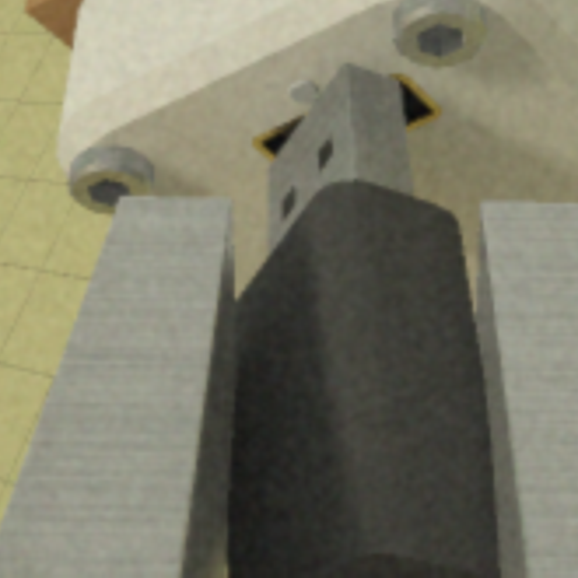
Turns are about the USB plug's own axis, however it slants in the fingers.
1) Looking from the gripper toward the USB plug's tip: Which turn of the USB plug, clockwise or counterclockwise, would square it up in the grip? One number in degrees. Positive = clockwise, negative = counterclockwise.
-28
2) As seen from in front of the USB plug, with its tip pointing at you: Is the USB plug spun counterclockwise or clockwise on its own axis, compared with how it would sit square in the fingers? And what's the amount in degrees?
Counterclockwise, 28 degrees
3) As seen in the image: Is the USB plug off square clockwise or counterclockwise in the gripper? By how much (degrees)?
Clockwise, 28 degrees
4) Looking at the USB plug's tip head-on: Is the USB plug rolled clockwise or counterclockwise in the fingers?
Counterclockwise
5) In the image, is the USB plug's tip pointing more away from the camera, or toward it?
Away
